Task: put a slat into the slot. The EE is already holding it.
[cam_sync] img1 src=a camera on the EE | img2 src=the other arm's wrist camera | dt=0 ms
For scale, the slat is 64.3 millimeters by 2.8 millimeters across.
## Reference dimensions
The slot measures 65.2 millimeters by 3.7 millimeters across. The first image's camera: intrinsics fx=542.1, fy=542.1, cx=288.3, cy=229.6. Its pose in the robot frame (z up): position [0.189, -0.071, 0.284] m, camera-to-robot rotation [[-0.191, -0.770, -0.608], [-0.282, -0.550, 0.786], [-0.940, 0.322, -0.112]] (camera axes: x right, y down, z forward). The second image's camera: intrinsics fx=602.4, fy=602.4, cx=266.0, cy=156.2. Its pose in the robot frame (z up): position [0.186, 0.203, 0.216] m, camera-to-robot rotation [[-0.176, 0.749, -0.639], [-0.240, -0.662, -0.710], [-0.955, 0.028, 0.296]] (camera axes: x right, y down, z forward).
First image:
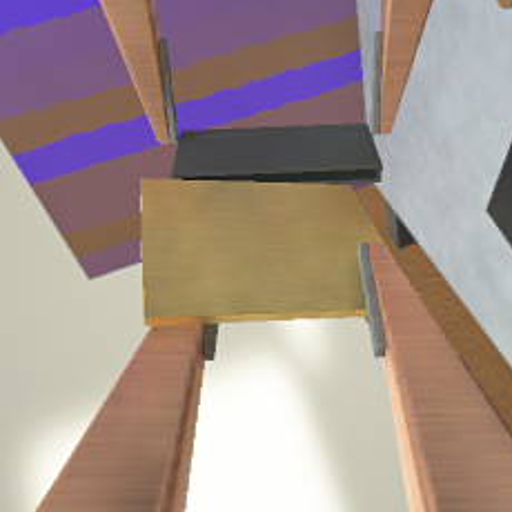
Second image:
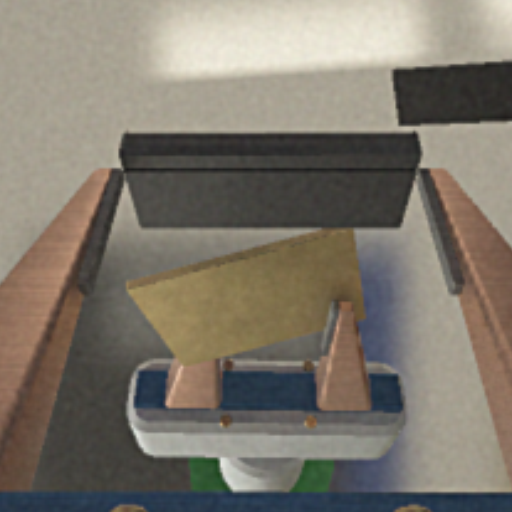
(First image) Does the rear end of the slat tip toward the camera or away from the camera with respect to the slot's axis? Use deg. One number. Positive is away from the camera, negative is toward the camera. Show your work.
If it were straight, the slat would be seen about 33° from end-on
It's seen about 33° from end-on
Its rear end leans 33 - 33 = 0°
=> 0
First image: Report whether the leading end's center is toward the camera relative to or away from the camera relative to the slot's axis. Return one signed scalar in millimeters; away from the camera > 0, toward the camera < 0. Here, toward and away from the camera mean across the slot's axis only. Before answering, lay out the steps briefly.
The first image: leading end at [250, 185], slot at [277, 178]
The second image: leading end at [239, 255], slot at [270, 217]
Let g be the gap along the axis, d the offset away from the first image's camera, and s the offset to the right in the first image
s ≈ -8.7 mm
In the first image it looks 1.7 mm out along the axis: 0.53 g + 0.84 d + 0.04 s = 1.7
In the second image it looks 10.4 mm out along the axis: 0.57 g - 0.82 d - 0.02 s = 10.4
Solving: g = 11.2 mm, d = -4.7 mm
=> -4.7
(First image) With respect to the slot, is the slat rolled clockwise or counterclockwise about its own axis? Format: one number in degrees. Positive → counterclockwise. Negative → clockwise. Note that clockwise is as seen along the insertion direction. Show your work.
Across its leading end, its midline runs from [140, 182] to [348, 188]
Matched to the slot, that would run from [142, 200] to [351, 171]
So it's rolled about 11° clockwise
=> -11
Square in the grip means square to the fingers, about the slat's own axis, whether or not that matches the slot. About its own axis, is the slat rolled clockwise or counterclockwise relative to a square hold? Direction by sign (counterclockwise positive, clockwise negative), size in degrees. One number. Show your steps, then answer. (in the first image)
Across its leading end, its midline runs from [140, 182] to [348, 188]
Square in the fingers, that would run from [142, 200] to [351, 171]
So it's rolled about 11° clockwise
=> -11
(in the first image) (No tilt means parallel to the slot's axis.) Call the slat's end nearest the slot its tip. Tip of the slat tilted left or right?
Left
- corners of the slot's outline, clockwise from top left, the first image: [176, 177], [377, 168], [376, 178], [177, 187]
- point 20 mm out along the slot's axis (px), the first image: [279, 214]
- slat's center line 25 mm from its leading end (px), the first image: [266, 234]
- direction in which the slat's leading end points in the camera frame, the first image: [-0.22, -0.59, 0.78]
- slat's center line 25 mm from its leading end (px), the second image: [256, 298]
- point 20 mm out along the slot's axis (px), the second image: [270, 256]
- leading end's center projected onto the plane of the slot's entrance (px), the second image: [237, 232]
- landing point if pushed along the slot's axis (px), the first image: [250, 166]
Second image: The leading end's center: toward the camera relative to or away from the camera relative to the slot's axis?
toward
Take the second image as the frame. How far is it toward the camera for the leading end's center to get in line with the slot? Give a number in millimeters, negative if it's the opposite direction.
-4.4
